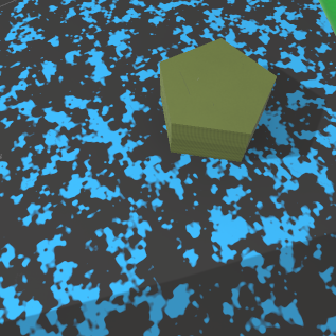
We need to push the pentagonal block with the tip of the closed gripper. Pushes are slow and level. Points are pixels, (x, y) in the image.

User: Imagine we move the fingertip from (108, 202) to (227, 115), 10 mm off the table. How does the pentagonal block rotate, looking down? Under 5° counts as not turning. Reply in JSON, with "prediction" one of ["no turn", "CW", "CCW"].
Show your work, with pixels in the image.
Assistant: In the image, it goes mostly right.
The center of mass is at (212, 101).
The push's line passes below the center of mass.
Pushing right, below the center of mass, turns it counterclockwise.
Answer: {"prediction": "CCW"}
